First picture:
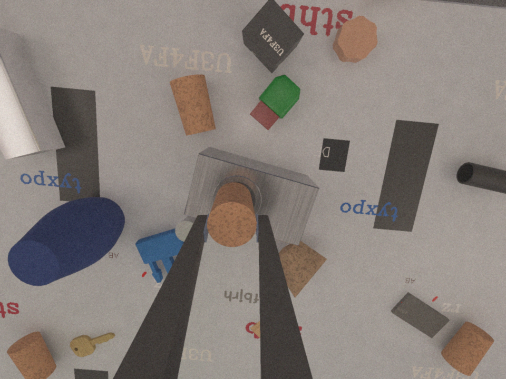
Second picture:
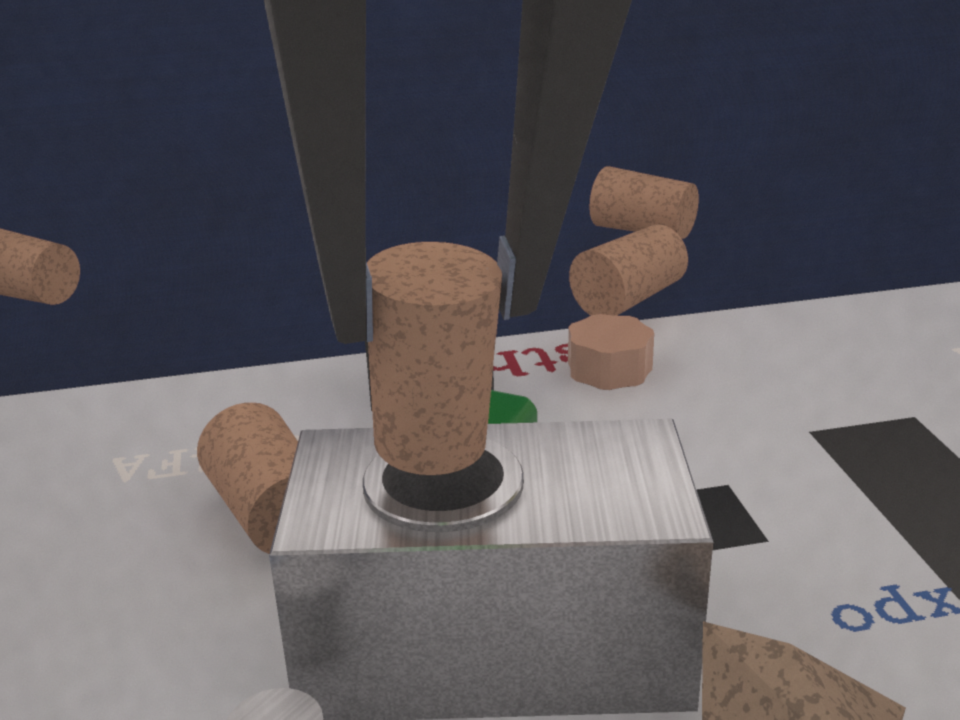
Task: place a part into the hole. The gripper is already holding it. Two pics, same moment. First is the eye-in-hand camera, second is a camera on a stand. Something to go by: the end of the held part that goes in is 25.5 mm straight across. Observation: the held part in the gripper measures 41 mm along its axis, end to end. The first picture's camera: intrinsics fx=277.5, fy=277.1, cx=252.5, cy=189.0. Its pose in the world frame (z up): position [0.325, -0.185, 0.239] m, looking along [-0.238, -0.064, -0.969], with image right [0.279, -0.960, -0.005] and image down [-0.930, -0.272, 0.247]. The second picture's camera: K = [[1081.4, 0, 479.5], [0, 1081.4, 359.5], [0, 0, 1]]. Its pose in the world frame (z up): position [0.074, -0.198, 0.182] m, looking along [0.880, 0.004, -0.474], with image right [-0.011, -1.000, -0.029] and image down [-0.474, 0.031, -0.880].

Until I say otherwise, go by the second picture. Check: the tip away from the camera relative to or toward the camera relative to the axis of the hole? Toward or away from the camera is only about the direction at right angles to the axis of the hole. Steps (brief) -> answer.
The second picture: tip at [430, 440], hole at [443, 474]
The first picture: tip at [233, 199], hole at [237, 199]
Let g be the gap along the axis, d the offset away from the second picture's camera, and s the offset to the right in the second picture
s ≈ -2.3 mm
In the second picture it looks 7.5 mm out along the axis: 0.83 g + 0.56 d = 7.5
In the first picture it looks -0.2 mm out along the axis: 0.29 g - 0.96 d + 0.01 s = -0.2
Solving: g = 7.4 mm, d = 2.4 mm
Answer: Away

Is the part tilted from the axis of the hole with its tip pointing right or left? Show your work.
Tip at [430, 440]
30 mm back along its center line: [432, 319]
If it were straight, that would be at [422, 314]
The difference has a component of 9.4 px right
At about 4.98 px/mm, that's 9.4 / 4.98 = 1.9 mm
Its back end leans asin(1.9 / 30) = 4° that way, so its tip points left
Answer: Left

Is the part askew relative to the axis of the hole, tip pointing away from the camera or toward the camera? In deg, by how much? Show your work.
Tip at [430, 440]
30 mm back along its center line: [432, 319]
If it were straight, that would be at [422, 314]
The difference has a component of 4.1 px toward the camera
At about 2.17 px/mm, that's 4.1 / 2.17 = 1.9 mm
Its back end leans asin(1.9 / 30) = 4° that way, so its tip points away from the camera
Answer: Away, 4 deg

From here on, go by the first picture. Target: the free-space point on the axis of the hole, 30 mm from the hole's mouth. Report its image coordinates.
[234, 214]

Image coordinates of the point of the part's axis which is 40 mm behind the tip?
[232, 224]

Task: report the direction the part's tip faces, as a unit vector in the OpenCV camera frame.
[-0.04, -0.32, 0.95]

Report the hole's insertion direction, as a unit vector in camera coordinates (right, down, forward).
[0.00, -0.25, 0.97]

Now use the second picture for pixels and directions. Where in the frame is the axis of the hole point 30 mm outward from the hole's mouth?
[436, 352]

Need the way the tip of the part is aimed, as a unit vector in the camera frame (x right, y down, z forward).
[-0.04, 0.85, 0.53]

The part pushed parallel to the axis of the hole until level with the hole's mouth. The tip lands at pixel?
[431, 469]

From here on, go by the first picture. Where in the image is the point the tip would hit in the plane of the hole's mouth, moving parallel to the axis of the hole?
[234, 196]
